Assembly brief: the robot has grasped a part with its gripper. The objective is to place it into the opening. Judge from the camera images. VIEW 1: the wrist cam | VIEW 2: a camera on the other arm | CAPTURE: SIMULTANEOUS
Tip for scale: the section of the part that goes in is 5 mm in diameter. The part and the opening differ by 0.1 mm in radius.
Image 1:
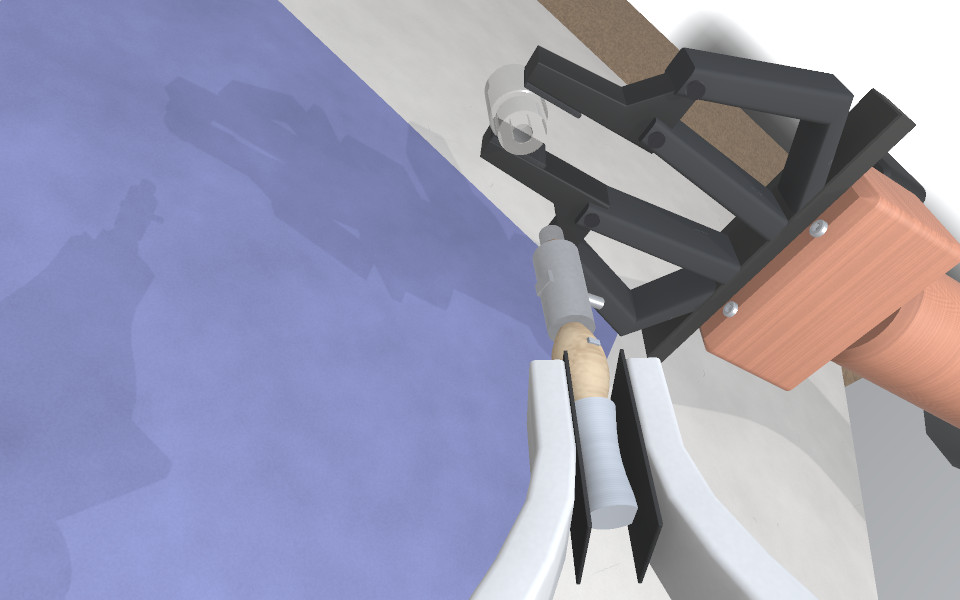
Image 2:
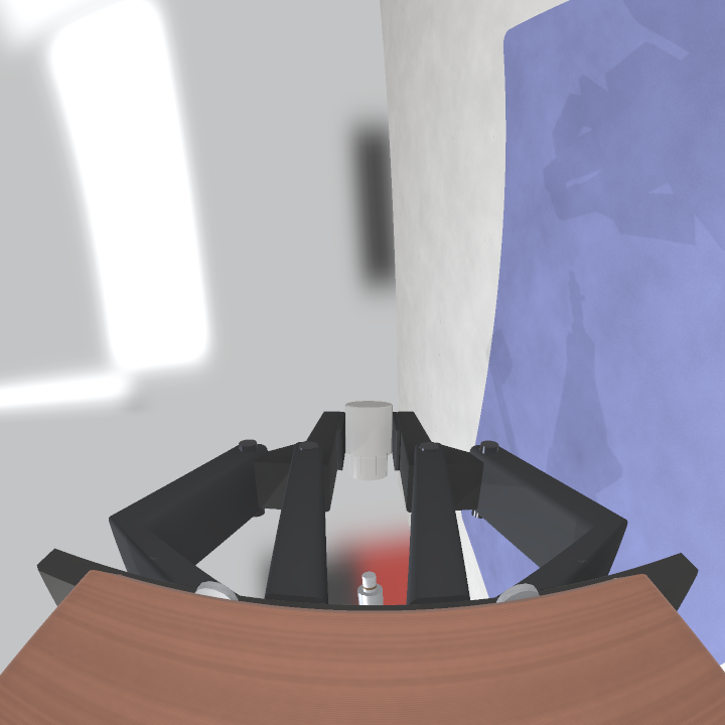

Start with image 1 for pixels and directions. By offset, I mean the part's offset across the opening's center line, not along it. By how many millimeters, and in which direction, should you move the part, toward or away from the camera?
1.2 mm toward the camera
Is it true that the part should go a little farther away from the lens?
No
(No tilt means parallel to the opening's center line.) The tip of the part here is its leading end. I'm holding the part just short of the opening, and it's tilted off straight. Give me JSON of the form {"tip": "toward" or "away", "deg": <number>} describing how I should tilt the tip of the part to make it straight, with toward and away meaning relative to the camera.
{"tip": "away", "deg": 5}
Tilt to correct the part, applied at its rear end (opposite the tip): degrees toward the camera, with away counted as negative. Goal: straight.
5°
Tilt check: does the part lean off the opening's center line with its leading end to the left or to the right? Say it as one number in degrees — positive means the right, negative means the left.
1
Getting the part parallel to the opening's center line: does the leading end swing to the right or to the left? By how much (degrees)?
Left, 1°
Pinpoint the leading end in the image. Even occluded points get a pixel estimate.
(550, 233)
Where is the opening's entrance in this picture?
(522, 133)
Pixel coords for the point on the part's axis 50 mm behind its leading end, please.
(597, 448)
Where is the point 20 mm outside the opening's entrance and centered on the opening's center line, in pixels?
(533, 176)
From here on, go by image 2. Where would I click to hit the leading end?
(368, 574)
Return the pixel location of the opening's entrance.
(368, 474)
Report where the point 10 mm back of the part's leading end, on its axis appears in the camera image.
(370, 596)
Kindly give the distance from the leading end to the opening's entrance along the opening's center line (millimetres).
40.0 mm
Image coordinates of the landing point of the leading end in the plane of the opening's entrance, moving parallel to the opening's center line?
(369, 475)
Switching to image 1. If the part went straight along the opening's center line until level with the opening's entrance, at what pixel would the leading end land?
(526, 136)
